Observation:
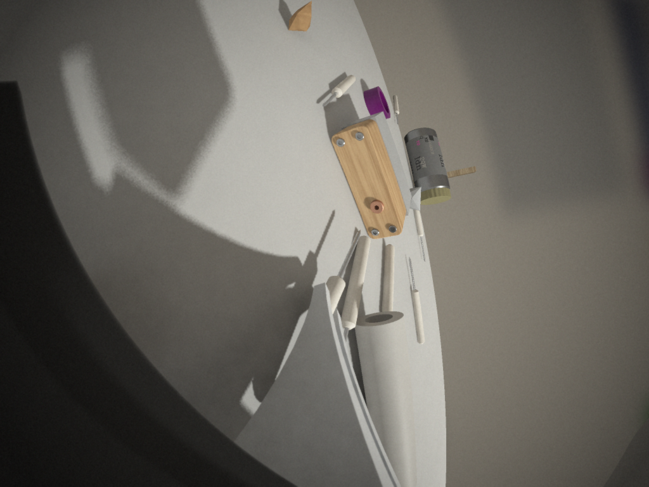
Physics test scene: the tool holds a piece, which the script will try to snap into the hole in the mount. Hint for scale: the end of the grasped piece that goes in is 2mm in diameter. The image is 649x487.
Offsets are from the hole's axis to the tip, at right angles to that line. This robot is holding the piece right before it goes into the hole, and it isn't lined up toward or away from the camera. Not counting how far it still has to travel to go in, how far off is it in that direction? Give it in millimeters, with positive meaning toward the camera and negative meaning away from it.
+2 mm

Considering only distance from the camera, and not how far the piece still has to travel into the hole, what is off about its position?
It is too close to the camera

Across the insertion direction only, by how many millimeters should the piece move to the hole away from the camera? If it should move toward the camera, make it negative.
+2 mm

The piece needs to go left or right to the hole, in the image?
Right

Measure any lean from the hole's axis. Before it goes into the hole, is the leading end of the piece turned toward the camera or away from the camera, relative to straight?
toward
